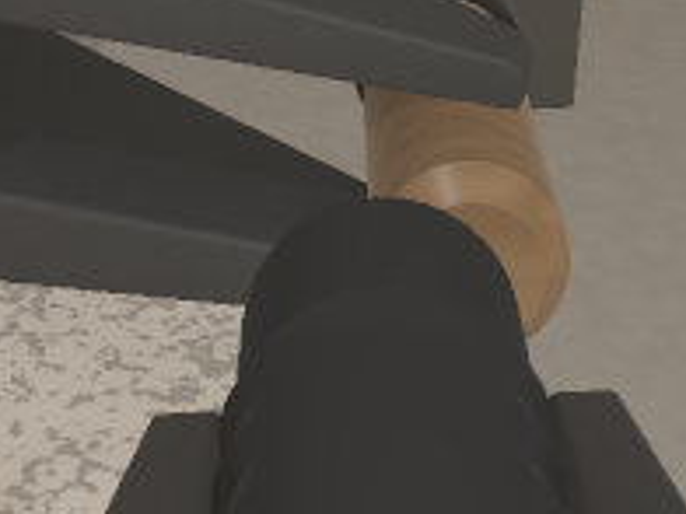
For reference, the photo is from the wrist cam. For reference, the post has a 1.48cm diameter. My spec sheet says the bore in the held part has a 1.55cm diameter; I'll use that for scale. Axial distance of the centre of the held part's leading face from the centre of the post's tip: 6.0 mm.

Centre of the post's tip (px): (472, 276)
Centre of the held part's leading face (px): (381, 331)
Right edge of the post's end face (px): (546, 268)
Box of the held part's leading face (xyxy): [242, 194, 519, 468]
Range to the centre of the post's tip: 11.7 cm
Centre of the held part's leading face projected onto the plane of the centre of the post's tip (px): (378, 278)
